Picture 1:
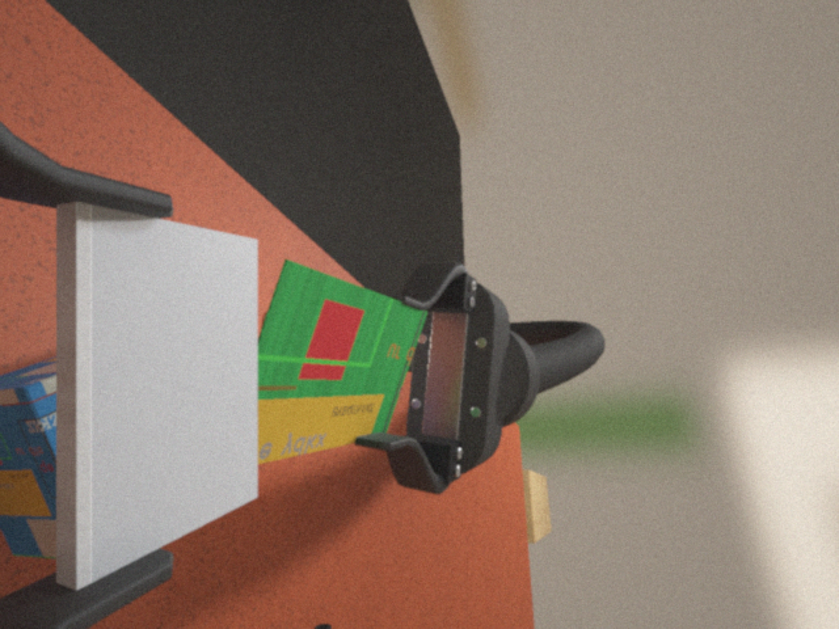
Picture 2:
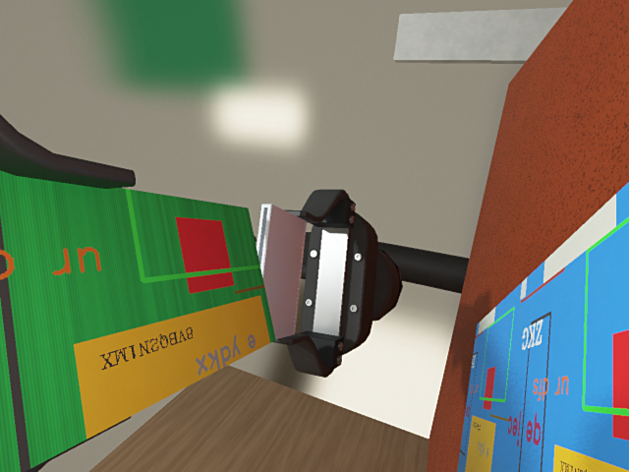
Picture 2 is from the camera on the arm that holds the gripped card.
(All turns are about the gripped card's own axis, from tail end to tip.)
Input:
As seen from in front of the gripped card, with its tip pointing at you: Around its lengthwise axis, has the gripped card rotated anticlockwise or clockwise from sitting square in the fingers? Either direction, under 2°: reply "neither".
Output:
Clockwise
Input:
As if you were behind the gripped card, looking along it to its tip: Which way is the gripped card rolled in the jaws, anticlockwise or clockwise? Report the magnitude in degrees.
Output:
Anticlockwise, 15°
